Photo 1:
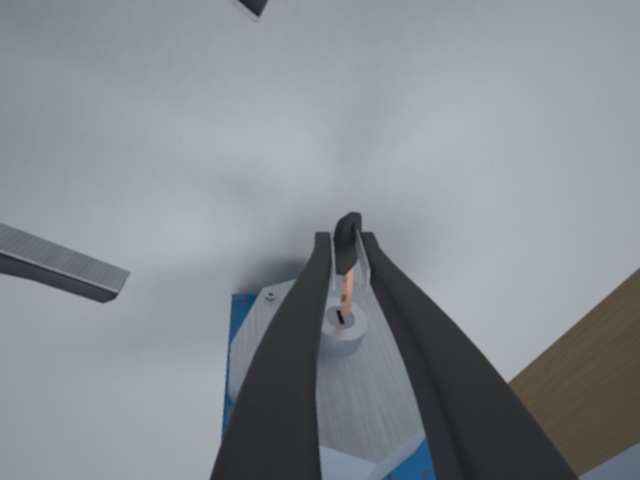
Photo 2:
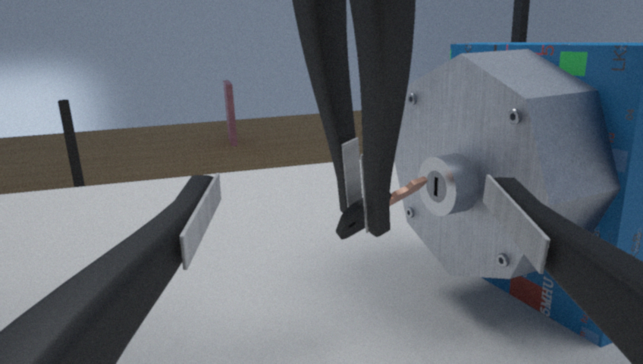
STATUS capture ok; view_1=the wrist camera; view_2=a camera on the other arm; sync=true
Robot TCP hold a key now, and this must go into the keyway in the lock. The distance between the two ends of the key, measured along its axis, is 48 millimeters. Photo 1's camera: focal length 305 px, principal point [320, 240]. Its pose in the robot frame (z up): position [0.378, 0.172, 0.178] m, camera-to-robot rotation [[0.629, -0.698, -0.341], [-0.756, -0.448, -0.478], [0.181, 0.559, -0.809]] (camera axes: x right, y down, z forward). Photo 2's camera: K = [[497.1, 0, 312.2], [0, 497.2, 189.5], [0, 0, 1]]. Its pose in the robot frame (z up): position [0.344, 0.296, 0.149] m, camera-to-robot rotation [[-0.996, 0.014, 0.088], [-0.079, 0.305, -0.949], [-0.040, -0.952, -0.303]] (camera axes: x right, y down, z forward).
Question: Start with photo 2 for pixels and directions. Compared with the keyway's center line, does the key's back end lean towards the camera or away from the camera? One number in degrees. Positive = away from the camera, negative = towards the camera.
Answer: -3
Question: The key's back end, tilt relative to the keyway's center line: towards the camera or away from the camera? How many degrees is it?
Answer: 3° towards
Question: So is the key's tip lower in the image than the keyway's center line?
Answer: No
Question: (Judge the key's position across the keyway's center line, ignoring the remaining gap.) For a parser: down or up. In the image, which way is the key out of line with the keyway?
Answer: up
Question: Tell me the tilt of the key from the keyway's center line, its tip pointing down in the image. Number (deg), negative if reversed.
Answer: -15
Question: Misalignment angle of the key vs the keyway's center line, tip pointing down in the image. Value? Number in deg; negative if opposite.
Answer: -15
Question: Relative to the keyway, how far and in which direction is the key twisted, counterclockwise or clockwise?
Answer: It's twisted 38° clockwise.
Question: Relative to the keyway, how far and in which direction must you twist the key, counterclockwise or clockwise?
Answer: Twist it 38° counterclockwise.
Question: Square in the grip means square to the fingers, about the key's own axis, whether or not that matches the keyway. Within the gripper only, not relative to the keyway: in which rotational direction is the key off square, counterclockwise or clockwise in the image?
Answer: Clockwise
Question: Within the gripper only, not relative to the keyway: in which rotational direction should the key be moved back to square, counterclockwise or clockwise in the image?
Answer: Counterclockwise
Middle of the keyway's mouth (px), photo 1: [340, 317]
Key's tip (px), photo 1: [345, 315]
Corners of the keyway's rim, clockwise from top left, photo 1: [335, 310], [340, 310], [345, 324], [339, 324]
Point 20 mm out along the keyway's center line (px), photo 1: [350, 286]
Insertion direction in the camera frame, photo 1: [-0.19, 0.83, 0.53]
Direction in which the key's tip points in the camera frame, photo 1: [0.00, 0.93, 0.37]
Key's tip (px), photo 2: [425, 179]
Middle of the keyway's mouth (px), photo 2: [436, 186]
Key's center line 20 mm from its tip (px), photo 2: [392, 198]
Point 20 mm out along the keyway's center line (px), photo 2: [398, 193]
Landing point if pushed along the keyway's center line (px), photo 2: [436, 177]
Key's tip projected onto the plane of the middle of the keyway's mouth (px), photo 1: [342, 323]
